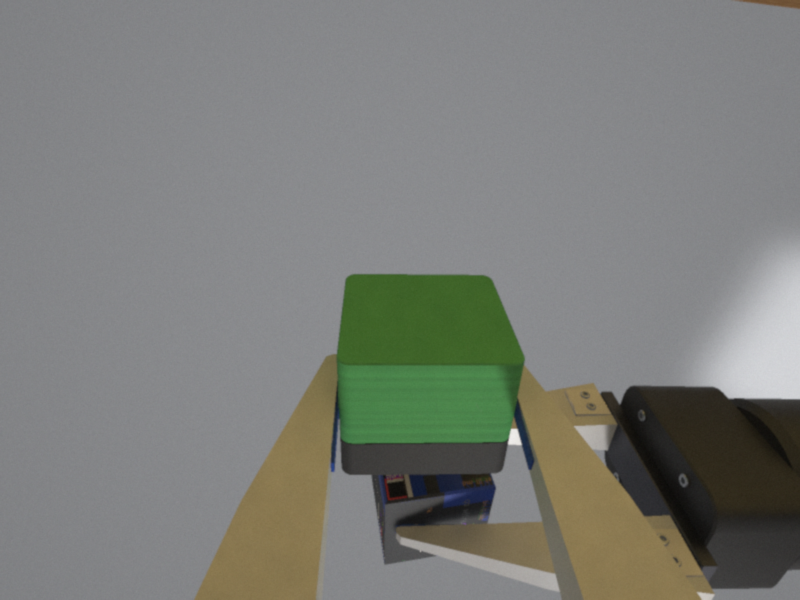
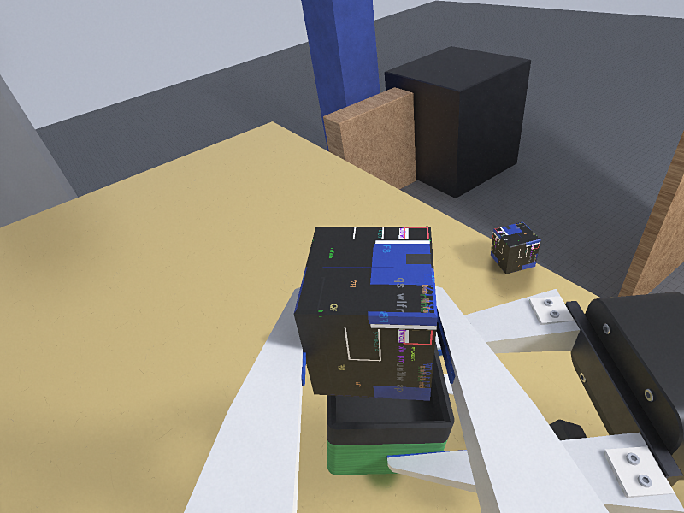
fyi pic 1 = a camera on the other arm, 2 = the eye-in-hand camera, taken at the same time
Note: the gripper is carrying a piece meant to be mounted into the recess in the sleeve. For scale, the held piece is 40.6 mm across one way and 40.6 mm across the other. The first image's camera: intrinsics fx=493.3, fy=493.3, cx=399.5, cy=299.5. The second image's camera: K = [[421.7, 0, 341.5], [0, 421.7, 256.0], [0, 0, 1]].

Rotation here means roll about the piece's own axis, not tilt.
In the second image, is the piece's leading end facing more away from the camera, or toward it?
away
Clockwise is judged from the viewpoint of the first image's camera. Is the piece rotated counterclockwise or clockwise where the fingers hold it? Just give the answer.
counterclockwise
